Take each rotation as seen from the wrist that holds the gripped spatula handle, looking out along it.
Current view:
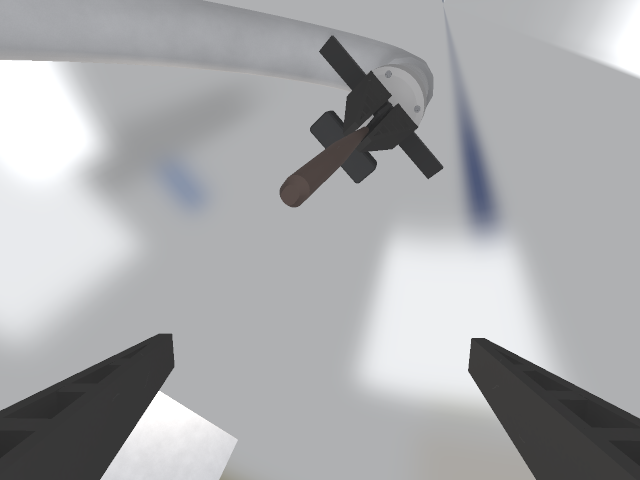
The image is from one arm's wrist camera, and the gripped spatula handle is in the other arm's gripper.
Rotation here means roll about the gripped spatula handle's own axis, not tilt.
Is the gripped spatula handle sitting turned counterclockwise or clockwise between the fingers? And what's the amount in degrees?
7° clockwise

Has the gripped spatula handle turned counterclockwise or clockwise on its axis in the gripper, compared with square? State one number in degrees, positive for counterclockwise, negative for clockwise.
-7

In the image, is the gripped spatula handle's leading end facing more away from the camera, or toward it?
Toward
